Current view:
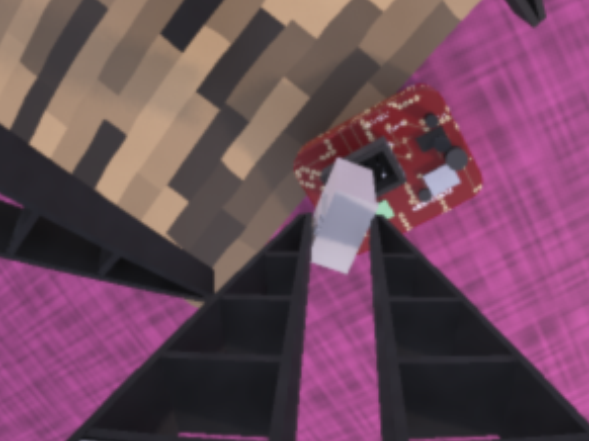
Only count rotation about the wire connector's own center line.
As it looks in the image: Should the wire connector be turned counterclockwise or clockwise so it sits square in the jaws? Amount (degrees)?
21° counterclockwise

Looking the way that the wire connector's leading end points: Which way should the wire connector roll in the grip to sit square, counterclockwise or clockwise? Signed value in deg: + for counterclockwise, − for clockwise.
21
